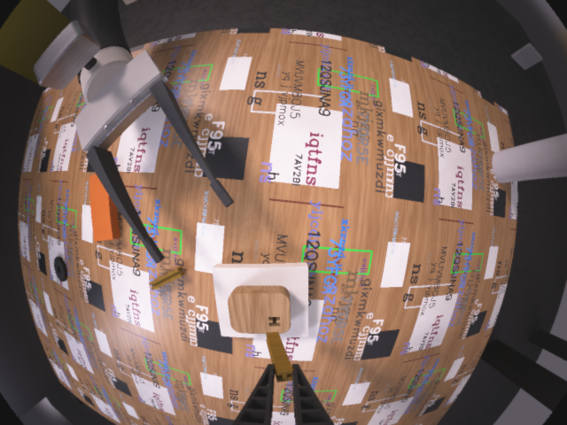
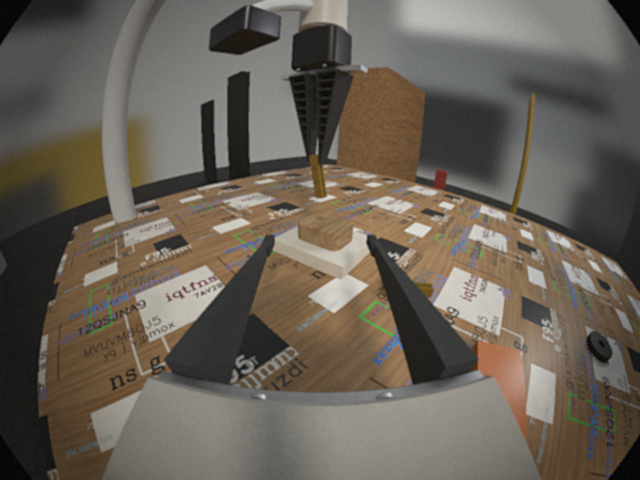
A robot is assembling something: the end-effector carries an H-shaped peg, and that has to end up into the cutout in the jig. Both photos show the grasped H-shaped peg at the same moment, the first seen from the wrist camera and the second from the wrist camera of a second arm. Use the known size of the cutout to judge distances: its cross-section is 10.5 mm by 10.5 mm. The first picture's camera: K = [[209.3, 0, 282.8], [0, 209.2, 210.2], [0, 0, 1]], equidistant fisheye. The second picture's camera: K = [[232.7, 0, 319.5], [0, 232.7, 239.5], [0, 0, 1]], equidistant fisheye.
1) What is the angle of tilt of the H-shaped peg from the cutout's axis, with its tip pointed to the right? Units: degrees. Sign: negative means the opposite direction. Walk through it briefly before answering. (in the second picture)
Tip at (321, 197)
50 mm back along its center line: (315, 154)
If it were straight, that would be at (323, 154)
The difference has a component of 8.2 px to the left
At about 0.91 px/mm, that's 8.2 / 0.91 = 9.0 mm
Its rear end leans asin(9.0 / 50) = 10° that way, so its tip points to the right
Answer: 10
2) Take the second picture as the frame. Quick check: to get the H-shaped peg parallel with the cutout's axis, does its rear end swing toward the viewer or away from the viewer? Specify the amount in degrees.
6° toward
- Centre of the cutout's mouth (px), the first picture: (274, 321)
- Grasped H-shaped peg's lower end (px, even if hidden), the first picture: (272, 336)
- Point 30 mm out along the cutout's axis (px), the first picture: (273, 339)
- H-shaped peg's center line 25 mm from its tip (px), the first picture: (277, 354)
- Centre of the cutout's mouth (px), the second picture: (319, 218)
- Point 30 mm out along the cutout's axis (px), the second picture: (321, 193)
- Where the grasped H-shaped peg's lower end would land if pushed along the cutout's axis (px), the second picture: (320, 218)
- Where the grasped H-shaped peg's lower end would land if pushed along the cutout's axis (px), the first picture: (273, 321)
